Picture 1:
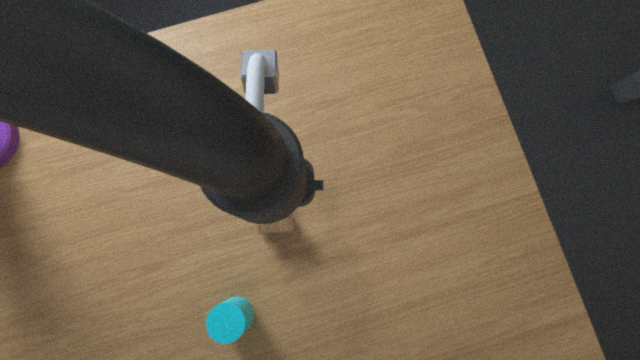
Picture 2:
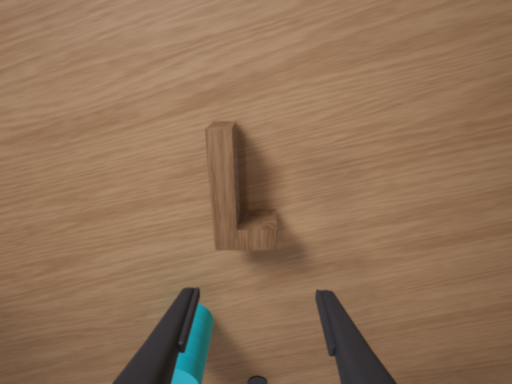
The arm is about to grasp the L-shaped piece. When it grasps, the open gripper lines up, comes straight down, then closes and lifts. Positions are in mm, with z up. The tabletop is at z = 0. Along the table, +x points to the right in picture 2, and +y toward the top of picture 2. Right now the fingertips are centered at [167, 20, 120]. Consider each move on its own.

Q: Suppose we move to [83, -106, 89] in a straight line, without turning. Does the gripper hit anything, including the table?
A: No

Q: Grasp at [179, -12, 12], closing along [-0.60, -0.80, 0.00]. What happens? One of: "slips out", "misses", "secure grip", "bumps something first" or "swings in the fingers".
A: slips out

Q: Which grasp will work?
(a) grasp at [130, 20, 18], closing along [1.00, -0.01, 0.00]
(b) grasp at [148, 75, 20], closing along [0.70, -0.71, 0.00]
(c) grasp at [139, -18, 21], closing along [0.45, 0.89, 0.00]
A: (a)

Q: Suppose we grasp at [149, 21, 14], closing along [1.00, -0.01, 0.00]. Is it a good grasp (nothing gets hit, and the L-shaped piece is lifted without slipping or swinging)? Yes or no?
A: Yes

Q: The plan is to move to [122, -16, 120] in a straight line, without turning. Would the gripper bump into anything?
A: No

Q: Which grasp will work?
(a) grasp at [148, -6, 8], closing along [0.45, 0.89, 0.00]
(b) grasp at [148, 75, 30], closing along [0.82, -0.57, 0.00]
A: (a)

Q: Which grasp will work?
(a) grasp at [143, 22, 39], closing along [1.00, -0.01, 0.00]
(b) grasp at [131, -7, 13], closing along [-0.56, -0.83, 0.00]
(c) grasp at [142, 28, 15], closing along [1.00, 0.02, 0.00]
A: (c)

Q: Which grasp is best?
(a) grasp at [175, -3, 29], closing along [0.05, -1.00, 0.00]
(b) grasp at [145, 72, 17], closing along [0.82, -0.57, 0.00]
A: (a)
